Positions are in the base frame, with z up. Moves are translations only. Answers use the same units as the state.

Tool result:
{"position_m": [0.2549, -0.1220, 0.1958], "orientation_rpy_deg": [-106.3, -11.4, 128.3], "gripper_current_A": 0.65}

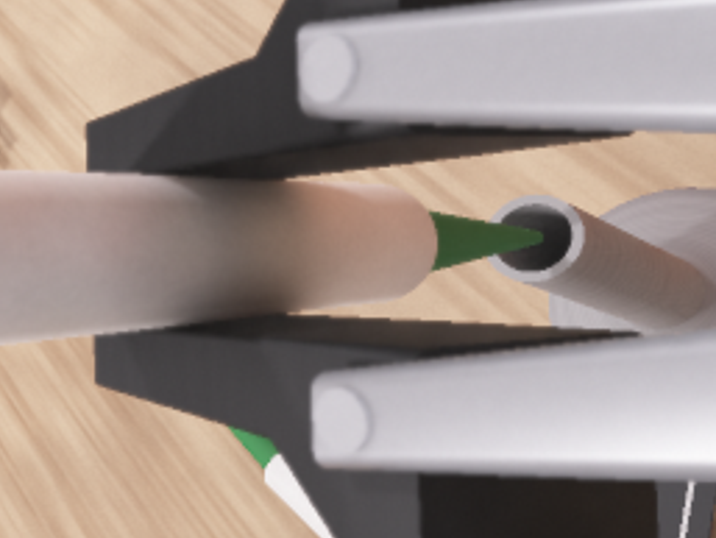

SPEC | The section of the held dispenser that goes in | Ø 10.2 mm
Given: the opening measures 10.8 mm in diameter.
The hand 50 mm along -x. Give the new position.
[0.2049, -0.1220, 0.1958]
